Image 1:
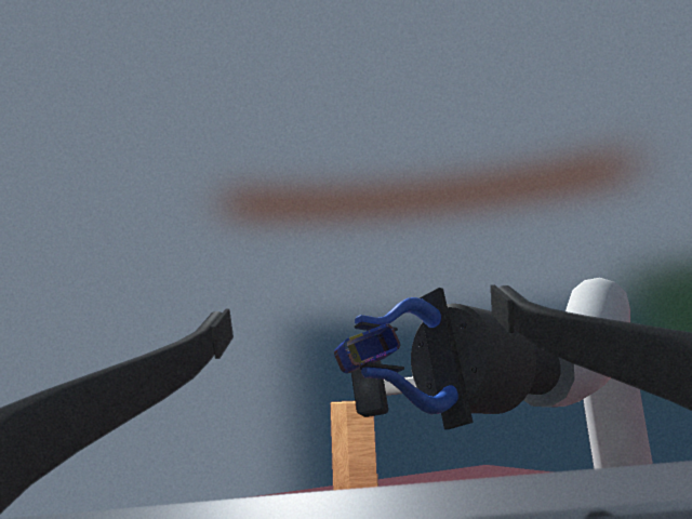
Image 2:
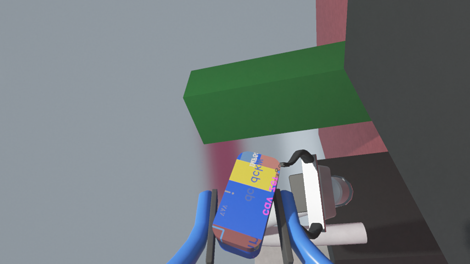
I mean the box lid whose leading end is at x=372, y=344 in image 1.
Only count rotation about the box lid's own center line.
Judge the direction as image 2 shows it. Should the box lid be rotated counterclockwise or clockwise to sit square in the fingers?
Counterclockwise
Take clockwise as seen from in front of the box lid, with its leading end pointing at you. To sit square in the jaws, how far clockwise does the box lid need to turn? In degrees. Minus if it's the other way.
19
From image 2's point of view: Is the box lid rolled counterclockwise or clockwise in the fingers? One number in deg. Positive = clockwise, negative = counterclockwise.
19
